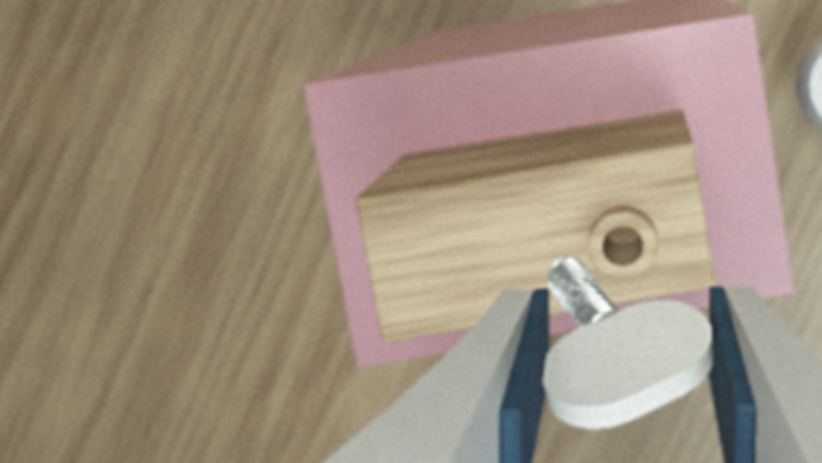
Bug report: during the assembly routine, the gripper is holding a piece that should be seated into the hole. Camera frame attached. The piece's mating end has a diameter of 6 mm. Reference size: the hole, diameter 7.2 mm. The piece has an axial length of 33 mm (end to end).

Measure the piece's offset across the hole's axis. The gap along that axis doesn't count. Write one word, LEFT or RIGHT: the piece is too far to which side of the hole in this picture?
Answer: LEFT
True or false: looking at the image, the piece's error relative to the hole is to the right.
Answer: False
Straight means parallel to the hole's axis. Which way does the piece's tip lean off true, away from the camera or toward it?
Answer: Toward
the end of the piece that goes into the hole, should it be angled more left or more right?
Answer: right
